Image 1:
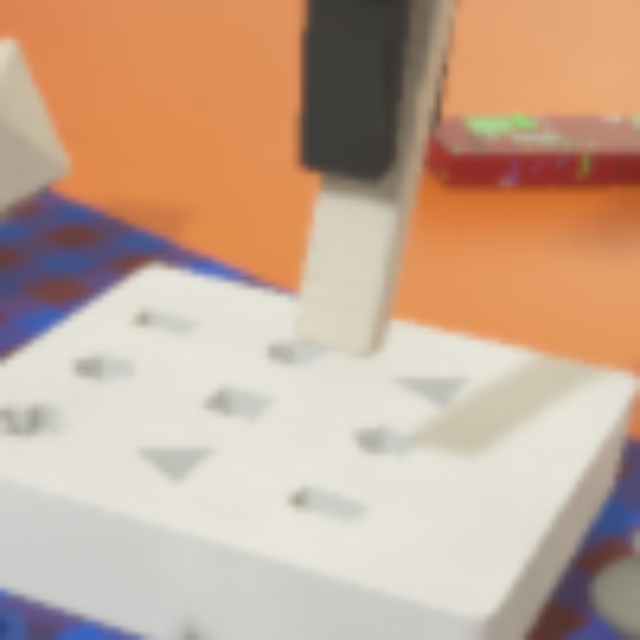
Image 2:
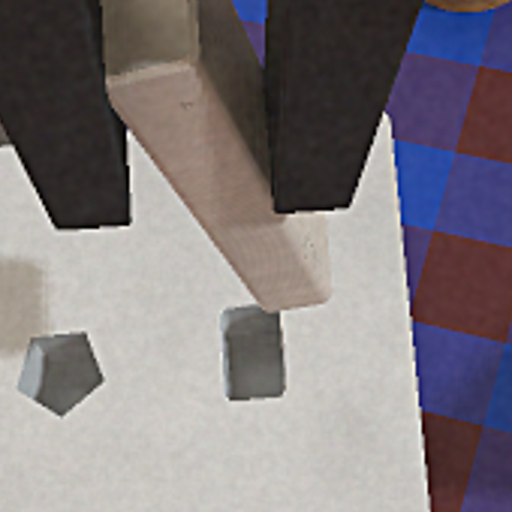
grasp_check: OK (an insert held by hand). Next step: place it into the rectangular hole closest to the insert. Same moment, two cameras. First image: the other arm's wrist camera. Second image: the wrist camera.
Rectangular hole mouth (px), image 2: (252, 351)
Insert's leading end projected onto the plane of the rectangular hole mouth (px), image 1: (316, 521)
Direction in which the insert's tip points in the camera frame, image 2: [0.31, 0.16, 0.94]
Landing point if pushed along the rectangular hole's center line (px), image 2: (303, 343)

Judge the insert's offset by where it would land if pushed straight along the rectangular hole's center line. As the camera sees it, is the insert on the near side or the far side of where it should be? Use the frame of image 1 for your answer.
the near side
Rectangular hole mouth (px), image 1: (329, 503)

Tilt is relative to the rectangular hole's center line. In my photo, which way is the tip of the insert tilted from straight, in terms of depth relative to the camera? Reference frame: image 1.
Toward the camera

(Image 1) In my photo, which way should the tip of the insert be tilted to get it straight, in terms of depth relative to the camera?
Away from the camera
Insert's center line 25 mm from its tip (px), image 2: (236, 157)
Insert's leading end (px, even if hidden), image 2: (293, 253)
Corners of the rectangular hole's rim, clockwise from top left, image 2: (218, 308), (278, 302), (286, 395), (225, 401)
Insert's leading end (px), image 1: (338, 345)
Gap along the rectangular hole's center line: 3.26 cm
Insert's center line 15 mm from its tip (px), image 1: (356, 251)
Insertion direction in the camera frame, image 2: [0.14, 0.18, 0.97]

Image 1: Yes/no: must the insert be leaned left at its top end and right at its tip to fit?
yes

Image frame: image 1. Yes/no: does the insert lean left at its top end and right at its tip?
no

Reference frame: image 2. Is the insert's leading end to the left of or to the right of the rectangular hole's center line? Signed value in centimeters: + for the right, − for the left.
0.74

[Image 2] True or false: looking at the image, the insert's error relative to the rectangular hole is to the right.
True
